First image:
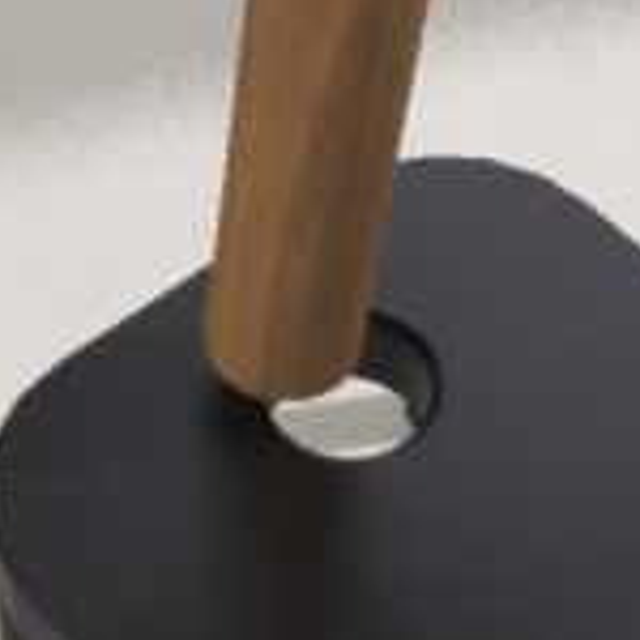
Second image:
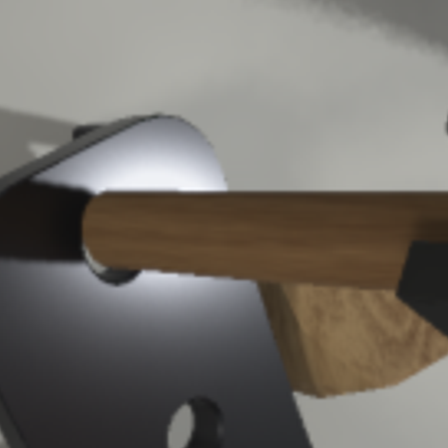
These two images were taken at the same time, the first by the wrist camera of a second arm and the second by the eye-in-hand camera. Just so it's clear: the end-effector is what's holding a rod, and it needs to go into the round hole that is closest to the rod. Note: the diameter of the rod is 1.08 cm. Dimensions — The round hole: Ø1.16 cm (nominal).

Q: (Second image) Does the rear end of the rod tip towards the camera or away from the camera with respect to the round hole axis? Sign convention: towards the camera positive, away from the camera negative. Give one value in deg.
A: -5

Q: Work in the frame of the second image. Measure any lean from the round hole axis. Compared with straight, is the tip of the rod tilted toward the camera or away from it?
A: The tip is tilted 5° toward the camera.

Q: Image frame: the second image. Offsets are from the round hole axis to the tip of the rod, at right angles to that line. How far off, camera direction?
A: 4.5 mm too close to the camera.

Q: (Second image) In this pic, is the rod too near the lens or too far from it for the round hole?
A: Too near

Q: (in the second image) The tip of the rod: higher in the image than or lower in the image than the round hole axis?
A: Higher

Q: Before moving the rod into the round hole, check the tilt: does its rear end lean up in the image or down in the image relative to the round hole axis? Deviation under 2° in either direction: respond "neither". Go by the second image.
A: neither
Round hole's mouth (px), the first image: [348, 382]
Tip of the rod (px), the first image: [281, 340]
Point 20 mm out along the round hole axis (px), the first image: [360, 191]
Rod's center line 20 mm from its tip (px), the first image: [315, 133]
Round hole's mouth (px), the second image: [118, 240]
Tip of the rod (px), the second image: [110, 228]
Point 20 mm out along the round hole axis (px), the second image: [213, 250]
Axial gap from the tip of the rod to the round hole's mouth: 3.6 mm
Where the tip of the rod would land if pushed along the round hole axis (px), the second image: [95, 226]
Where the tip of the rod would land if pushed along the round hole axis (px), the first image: [281, 372]

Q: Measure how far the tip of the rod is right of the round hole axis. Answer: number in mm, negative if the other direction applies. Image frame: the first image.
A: -4.7

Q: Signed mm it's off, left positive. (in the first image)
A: 4.7 mm

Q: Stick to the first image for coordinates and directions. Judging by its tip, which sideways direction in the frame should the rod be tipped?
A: Right
